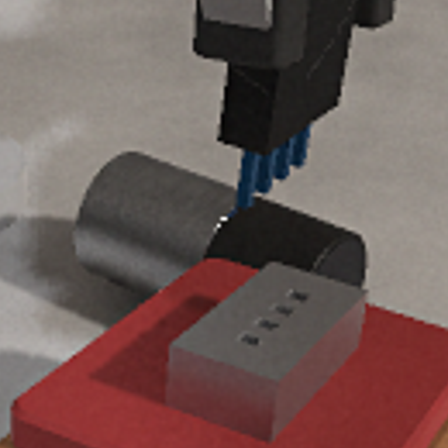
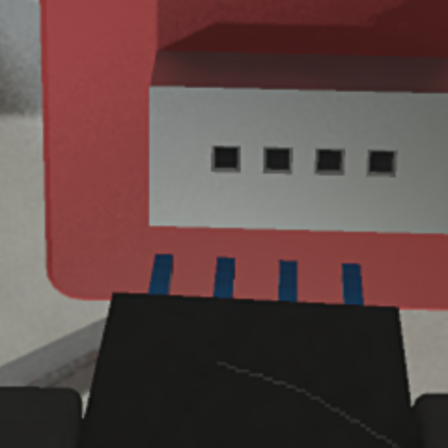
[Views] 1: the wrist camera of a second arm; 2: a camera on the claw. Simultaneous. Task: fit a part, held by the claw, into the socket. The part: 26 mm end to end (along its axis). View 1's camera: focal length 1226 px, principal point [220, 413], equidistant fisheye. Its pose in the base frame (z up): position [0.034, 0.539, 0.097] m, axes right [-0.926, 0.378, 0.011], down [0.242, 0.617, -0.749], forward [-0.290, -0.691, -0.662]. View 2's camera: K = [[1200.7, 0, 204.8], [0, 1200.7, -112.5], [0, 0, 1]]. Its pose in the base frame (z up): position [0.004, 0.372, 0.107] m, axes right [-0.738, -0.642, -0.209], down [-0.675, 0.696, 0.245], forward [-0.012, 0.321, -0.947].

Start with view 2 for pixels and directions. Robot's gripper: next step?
Swing the part's tail end 2.4° right and 3.0° towards the camera, pivoting on its tip. Move the part 5 mm right and 1 mm away from the camera. Then guide it straight in.
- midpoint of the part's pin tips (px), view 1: [271, 183]
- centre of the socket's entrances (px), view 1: [274, 315]
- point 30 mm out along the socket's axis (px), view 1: [302, 99]
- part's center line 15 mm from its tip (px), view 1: [289, 69]
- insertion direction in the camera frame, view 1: [-0.09, 0.84, 0.53]
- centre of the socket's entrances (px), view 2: [303, 161]
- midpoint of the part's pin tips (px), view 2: [257, 266]
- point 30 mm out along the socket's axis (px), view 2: [323, 353]
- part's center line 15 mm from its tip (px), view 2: [250, 396]
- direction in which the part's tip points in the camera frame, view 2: [0.07, -0.30, 0.95]
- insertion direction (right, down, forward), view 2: [0.03, -0.25, 0.97]
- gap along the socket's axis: 20 mm
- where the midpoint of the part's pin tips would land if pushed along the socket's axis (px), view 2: [255, 152]
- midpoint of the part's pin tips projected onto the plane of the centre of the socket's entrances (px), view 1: [253, 328]
